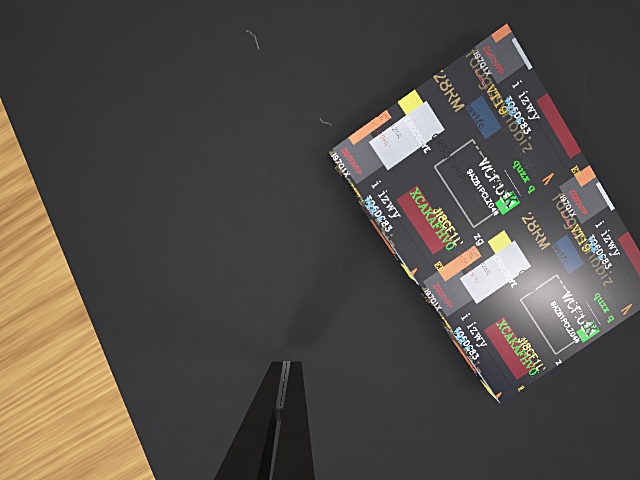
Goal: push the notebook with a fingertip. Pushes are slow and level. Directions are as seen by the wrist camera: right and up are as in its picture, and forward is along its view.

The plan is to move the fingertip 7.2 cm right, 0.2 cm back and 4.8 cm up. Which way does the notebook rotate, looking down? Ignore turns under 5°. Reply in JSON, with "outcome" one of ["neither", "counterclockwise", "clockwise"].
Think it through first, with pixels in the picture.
The push goes from (287, 366) to (450, 258).
In the picture, it goes mostly right.
The center of mass is at (495, 225).
The push's line passes through the center of mass.
Pushing right, through the center of mass, slides it with almost no turn.
Answer: {"outcome": "neither"}

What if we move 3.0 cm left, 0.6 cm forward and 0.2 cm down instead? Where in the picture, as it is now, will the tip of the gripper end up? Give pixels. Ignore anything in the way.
(223, 365)

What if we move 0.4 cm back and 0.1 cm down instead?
(285, 371)
